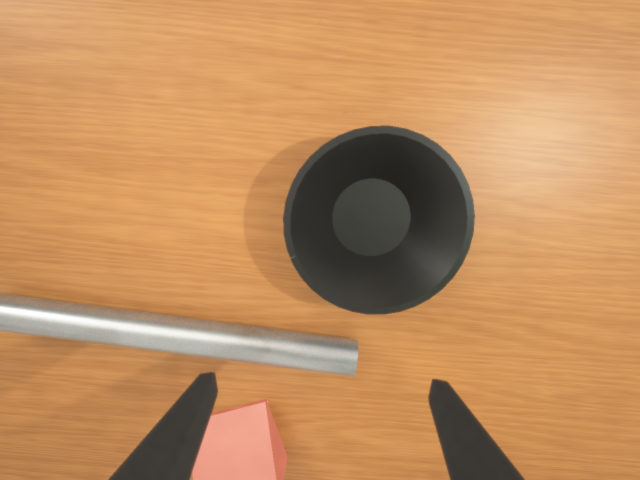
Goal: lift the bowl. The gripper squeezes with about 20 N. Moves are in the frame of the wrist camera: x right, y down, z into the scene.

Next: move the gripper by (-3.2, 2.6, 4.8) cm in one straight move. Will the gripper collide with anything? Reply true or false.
false

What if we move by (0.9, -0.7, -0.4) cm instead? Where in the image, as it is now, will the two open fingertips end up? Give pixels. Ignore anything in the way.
(242, 364) and (465, 371)

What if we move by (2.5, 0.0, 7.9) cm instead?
(306, 322) and (429, 325)

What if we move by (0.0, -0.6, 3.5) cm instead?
(241, 332) and (403, 337)

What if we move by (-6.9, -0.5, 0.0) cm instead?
(1, 365) and (212, 371)

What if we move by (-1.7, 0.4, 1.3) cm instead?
(180, 377) and (371, 383)

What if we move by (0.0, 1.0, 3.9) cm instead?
(243, 368) and (400, 373)

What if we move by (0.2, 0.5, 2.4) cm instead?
(240, 369) and (415, 374)

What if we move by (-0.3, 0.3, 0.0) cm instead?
(205, 390) and (419, 397)
